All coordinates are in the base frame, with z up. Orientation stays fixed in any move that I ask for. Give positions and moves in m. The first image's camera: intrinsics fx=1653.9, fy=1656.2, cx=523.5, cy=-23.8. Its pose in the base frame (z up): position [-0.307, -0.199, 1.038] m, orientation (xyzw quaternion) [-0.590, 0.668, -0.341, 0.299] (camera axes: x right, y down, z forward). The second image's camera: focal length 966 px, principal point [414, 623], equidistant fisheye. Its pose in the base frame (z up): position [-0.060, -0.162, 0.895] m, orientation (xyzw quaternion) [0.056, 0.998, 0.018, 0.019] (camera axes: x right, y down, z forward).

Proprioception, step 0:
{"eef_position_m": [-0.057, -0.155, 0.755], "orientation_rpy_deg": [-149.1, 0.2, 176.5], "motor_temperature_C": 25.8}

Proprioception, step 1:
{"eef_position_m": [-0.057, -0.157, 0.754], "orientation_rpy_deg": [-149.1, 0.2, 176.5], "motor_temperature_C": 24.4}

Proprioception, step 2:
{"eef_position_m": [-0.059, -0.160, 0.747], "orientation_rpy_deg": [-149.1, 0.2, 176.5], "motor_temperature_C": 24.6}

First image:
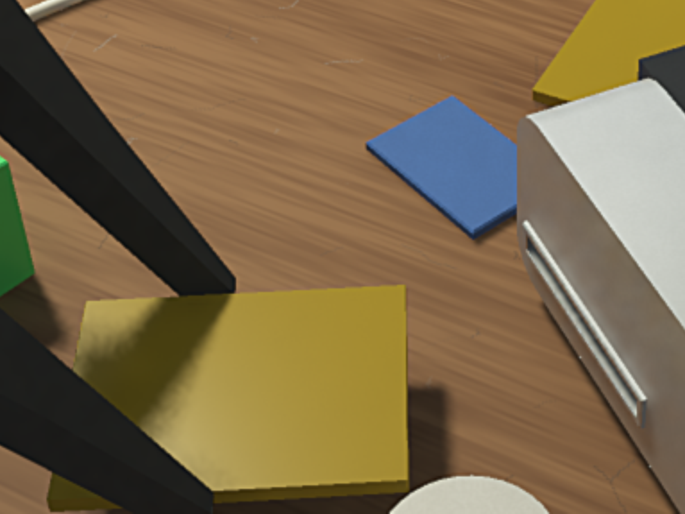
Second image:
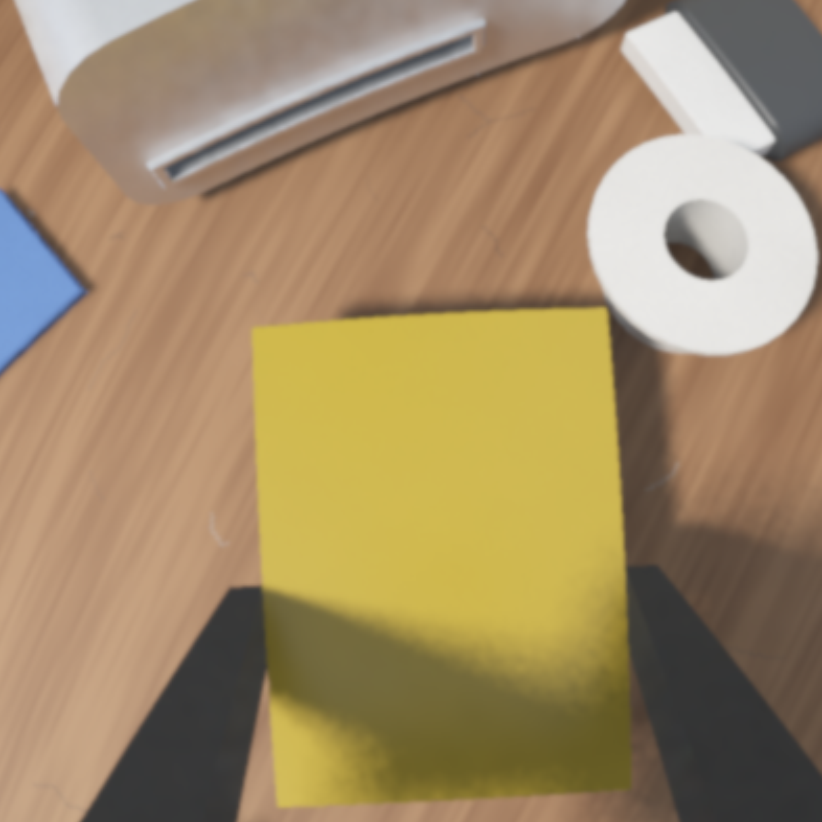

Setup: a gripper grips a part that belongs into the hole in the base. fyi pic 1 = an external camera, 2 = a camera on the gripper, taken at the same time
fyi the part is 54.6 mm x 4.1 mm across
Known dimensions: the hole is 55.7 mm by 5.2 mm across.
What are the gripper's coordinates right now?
[-0.059, -0.160, 0.747]
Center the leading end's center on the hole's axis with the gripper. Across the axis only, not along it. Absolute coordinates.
[-0.059, -0.160, 0.747]
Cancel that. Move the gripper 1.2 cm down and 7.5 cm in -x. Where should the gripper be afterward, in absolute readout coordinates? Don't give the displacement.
[-0.134, -0.160, 0.735]
